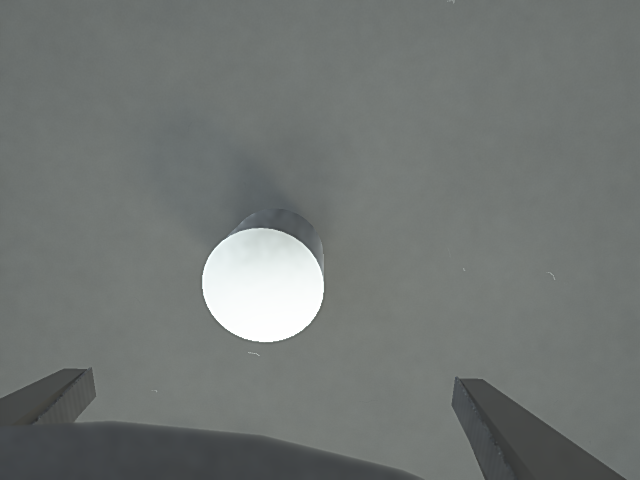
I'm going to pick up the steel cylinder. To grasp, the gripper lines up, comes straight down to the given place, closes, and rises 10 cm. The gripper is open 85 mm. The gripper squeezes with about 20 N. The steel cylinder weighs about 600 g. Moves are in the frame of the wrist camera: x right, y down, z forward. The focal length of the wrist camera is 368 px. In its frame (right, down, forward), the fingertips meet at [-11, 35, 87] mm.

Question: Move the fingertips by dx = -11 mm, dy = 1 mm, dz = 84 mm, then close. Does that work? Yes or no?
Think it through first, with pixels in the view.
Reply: Open fingertips: [181, 313] and [364, 318]
Their height above the table: 21 mm
Way in: clear.
The fingers overlap it by 22 mm from their tips.
They meet a corner or a slope.
That's too steep for friction to hold.
Answer: No
